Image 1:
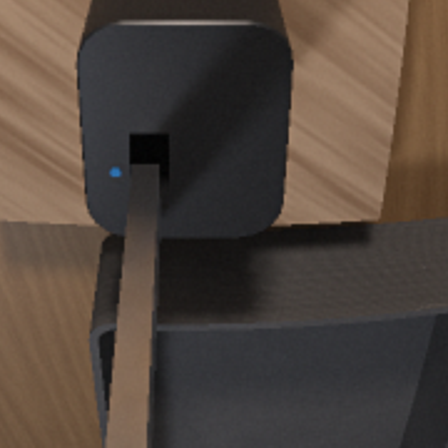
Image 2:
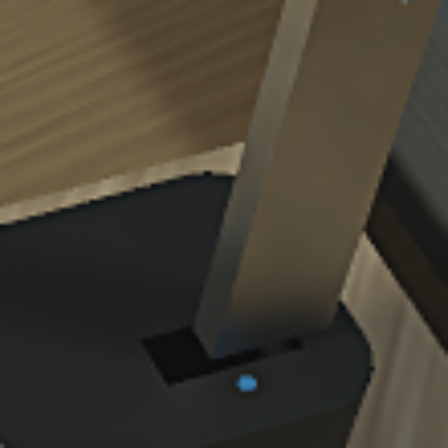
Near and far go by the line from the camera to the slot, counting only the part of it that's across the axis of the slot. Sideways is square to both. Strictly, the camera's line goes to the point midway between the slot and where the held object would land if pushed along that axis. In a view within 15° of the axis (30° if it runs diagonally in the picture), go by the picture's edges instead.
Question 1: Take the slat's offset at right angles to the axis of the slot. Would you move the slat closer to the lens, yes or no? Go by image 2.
Yes

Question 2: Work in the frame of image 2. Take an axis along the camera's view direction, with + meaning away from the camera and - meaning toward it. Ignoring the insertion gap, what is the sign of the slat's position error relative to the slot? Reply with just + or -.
+

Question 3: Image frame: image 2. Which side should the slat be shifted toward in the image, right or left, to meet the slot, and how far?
Left, 3.9 mm

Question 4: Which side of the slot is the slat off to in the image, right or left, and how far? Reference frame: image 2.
Right, 3.9 mm

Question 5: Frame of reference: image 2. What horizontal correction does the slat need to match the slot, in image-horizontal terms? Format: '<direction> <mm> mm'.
left 3.9 mm
